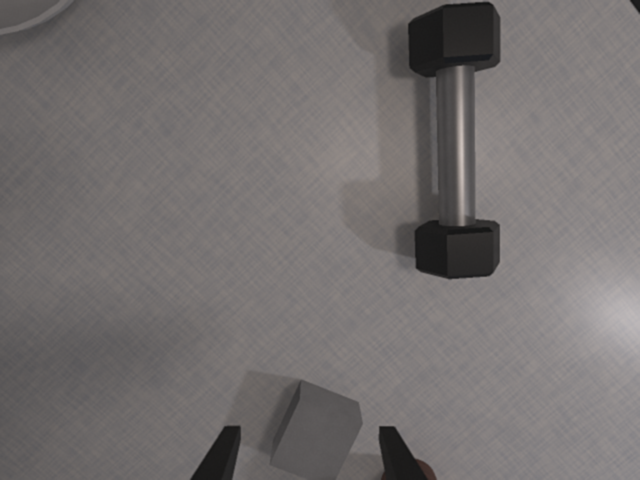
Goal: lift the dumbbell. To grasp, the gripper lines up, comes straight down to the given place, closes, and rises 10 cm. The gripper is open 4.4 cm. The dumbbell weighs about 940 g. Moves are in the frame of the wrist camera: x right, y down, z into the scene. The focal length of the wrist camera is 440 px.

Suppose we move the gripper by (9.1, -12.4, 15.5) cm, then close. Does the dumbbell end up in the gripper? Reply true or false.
true

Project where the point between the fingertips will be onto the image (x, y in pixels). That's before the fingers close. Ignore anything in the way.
(451, 146)

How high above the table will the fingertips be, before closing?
2.1 cm
